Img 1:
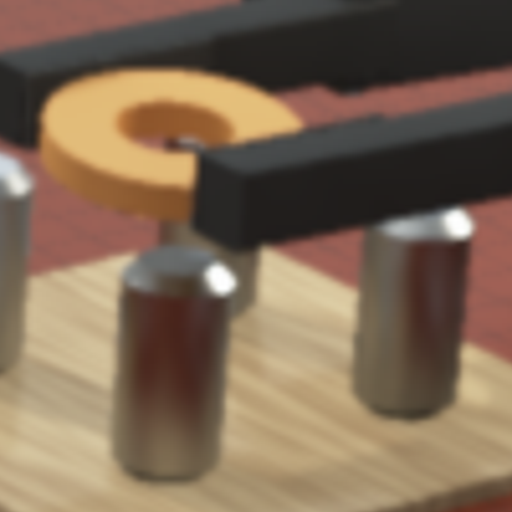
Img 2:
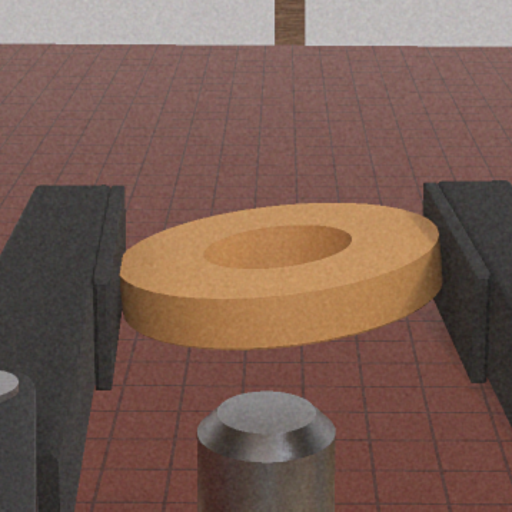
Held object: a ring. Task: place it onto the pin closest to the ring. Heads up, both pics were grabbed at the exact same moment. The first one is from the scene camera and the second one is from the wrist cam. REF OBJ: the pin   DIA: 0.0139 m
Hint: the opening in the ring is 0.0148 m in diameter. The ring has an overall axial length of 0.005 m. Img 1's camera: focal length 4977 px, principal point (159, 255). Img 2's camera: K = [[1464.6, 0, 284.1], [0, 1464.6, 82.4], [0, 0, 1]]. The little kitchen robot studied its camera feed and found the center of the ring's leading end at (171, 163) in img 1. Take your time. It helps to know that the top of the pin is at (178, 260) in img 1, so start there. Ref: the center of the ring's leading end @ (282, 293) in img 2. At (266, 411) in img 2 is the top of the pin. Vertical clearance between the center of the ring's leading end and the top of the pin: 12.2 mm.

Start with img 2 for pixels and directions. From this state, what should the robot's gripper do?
Swing the ring's top 6° right and 2° to the near side, pivoting on its bottom. Shift the ring 1.6 mm left and 0.9 mm to the near side. Then guide it straight on.

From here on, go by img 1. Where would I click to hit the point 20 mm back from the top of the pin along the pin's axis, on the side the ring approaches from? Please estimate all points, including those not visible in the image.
(189, 105)

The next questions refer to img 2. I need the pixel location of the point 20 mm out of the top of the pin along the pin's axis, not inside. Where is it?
(267, 220)

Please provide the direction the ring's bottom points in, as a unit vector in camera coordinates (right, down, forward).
[0.10, 0.98, 0.17]

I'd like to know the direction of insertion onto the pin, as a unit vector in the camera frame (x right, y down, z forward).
[-0.01, 0.98, 0.21]

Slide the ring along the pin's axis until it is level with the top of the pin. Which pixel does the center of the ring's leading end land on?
(282, 408)

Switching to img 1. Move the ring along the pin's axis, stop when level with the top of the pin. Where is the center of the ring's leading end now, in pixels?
(164, 257)
